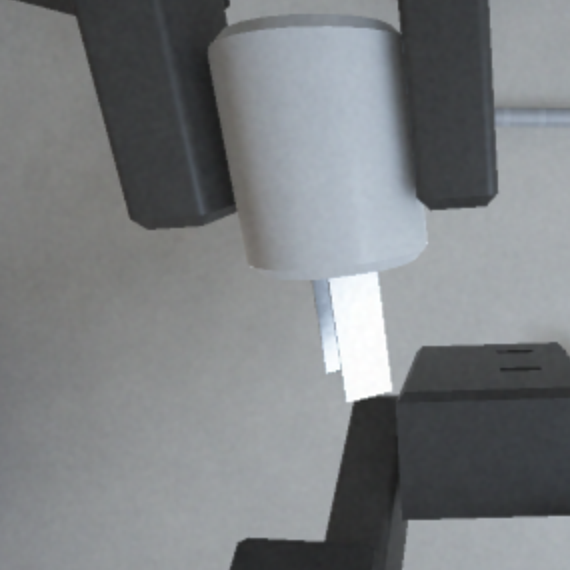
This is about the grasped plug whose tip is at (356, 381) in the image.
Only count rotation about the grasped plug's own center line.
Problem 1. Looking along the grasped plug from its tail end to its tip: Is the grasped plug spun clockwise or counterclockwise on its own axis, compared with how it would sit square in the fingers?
counterclockwise

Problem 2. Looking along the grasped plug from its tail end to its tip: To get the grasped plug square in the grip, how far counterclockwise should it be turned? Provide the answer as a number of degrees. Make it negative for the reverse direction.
-25.9
